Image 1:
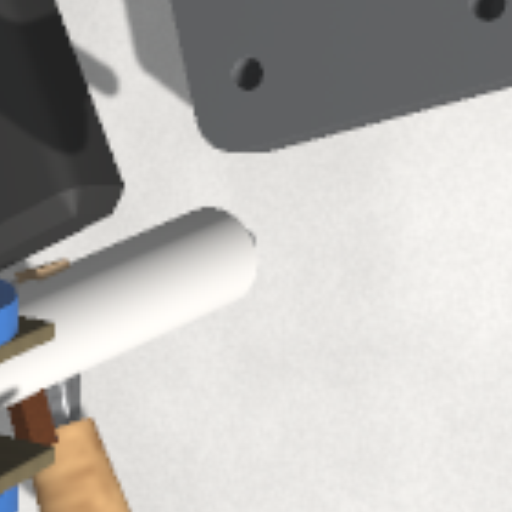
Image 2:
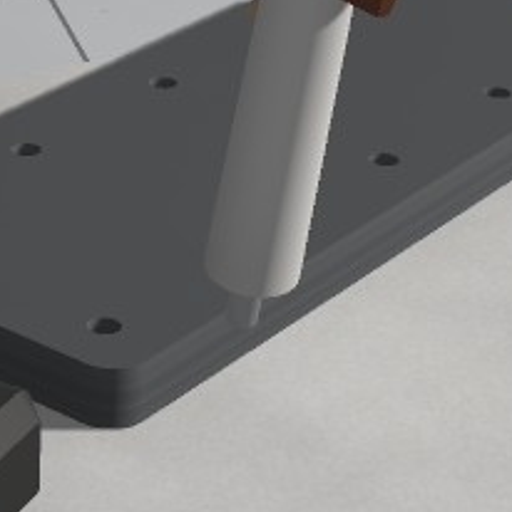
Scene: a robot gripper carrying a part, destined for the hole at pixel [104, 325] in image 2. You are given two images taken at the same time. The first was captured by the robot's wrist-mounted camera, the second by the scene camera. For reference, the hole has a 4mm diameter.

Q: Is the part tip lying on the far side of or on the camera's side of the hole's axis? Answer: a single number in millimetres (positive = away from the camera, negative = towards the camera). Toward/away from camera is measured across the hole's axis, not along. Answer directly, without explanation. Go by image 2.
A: -12.7
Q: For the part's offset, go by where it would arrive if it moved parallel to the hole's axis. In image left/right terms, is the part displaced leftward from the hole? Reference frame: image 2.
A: No
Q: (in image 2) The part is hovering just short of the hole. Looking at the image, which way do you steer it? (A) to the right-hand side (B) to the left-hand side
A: B
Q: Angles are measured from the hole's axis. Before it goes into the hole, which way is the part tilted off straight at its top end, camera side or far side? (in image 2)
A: Camera side
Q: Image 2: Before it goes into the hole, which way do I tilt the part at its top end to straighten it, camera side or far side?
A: Far side
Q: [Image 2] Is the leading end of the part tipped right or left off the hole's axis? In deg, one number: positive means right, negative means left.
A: -6
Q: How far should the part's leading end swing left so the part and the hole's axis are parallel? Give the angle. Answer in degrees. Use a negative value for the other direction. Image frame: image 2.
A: -6
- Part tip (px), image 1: (242, 242)
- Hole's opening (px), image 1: (247, 73)
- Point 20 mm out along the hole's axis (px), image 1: (167, 64)
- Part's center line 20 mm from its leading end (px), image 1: (156, 281)
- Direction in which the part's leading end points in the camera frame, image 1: [0.52, 0.00, 0.85]
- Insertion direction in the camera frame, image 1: [0.52, 0.16, 0.84]
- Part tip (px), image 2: (240, 319)
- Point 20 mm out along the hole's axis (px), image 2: (110, 177)
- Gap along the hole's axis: 9.0 mm
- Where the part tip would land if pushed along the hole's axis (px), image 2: (236, 387)
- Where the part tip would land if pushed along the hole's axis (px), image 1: (277, 240)
